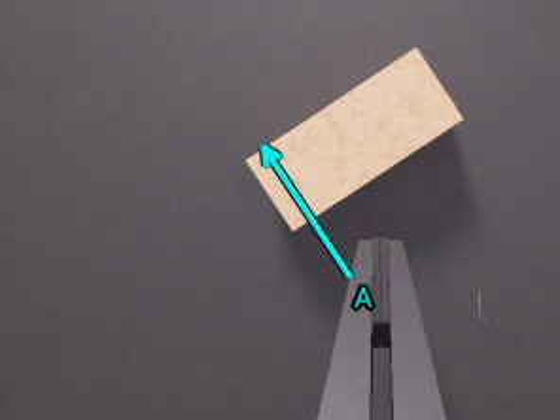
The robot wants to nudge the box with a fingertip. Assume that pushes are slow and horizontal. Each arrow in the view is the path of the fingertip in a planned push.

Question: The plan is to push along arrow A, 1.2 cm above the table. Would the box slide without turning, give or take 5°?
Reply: No.

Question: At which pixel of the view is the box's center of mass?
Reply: (356, 137)

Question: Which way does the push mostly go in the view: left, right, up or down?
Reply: up

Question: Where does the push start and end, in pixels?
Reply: From (349, 276) to (264, 147)
